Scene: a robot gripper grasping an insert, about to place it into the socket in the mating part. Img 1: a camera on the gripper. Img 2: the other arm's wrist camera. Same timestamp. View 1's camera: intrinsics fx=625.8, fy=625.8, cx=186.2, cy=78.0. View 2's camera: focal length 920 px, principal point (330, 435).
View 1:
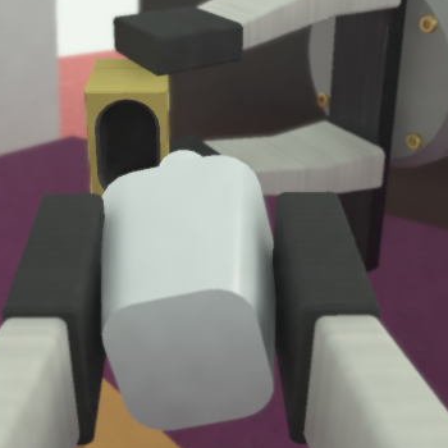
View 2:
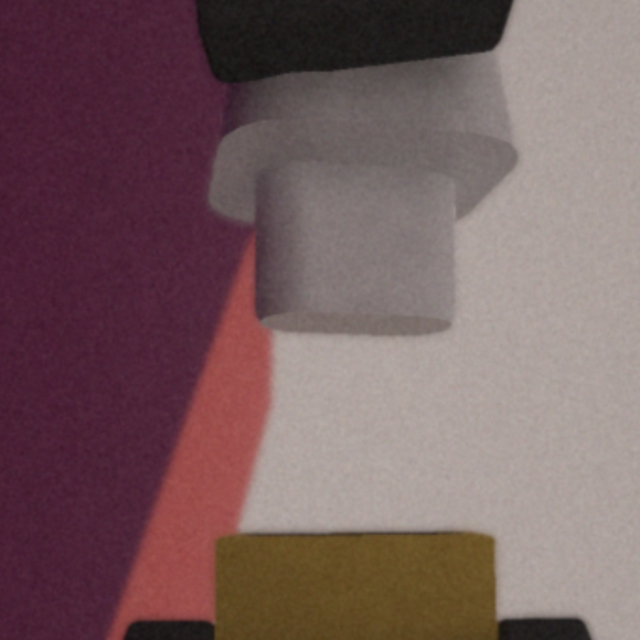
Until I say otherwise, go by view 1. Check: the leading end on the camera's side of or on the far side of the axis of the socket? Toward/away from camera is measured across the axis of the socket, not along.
Camera's side
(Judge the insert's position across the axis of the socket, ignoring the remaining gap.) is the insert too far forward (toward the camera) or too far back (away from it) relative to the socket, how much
too far forward, 1 mm
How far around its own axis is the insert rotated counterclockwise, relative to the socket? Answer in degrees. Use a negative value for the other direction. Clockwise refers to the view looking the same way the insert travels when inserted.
13.2
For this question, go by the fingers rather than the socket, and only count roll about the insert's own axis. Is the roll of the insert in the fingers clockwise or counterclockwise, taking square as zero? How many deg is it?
Counterclockwise, 13.2°
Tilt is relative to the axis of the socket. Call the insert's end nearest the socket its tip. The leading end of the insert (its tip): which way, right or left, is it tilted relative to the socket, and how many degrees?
Right, 2.0°
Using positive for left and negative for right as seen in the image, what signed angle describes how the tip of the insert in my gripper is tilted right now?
-2.0°
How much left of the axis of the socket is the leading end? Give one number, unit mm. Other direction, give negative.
-13
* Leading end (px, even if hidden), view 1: (190, 195)
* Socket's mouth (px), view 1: (128, 151)
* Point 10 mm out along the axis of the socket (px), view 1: (125, 173)
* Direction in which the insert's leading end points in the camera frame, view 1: [0.01, -0.33, 0.95]
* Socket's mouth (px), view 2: (354, 533)
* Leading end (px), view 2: (356, 325)
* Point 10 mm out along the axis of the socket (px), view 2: (353, 439)
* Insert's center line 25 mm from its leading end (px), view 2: (354, 74)
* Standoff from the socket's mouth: 20 mm
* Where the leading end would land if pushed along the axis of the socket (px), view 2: (359, 537)
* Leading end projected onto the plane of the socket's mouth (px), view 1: (187, 148)
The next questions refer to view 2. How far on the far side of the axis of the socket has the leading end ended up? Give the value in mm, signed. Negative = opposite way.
-13
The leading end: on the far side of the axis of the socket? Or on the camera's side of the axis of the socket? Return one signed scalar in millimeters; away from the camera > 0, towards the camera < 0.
-13
